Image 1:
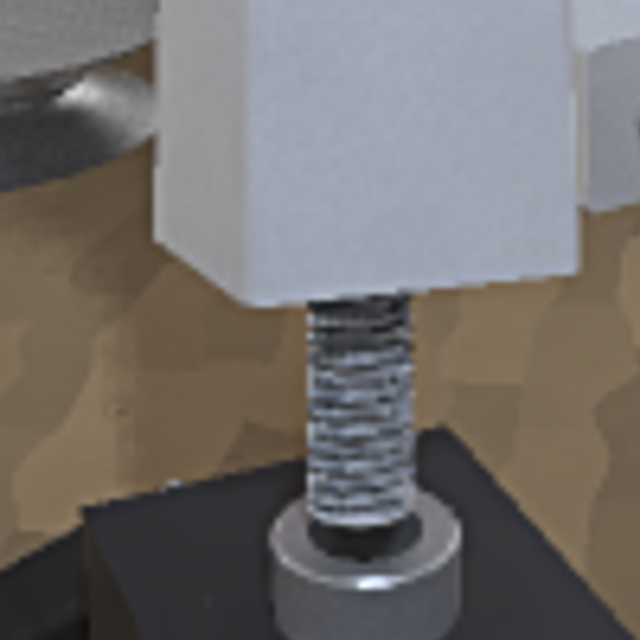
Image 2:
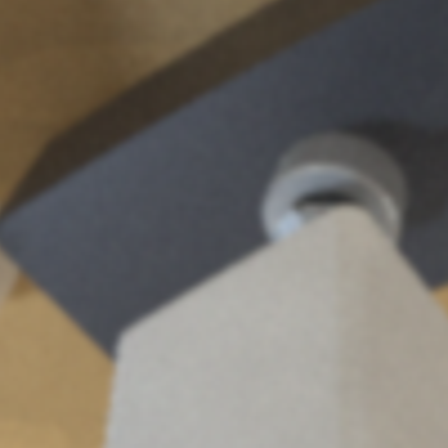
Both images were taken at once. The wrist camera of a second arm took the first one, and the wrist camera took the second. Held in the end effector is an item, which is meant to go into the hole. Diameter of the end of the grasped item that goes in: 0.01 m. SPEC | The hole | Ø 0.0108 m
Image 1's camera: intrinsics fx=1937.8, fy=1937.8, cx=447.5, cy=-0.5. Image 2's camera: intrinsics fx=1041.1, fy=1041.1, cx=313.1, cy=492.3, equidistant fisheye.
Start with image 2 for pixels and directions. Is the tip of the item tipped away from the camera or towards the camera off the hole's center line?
away

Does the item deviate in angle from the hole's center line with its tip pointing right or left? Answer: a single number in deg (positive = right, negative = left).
-11

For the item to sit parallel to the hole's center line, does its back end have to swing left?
yes
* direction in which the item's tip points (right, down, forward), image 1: [0.00, 1.00, 0.09]
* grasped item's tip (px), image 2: (313, 236)
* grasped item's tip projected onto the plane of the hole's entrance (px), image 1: (361, 537)
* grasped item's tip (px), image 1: (360, 508)
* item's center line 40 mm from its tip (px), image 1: (358, 74)
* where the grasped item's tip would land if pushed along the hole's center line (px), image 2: (318, 222)
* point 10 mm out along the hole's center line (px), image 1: (363, 432)
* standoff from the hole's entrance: 3 mm
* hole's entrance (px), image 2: (329, 224)
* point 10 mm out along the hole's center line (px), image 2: (313, 273)
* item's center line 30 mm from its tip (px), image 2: (313, 405)
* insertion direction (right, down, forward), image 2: [0.20, -0.77, 0.61]
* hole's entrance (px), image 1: (365, 528)
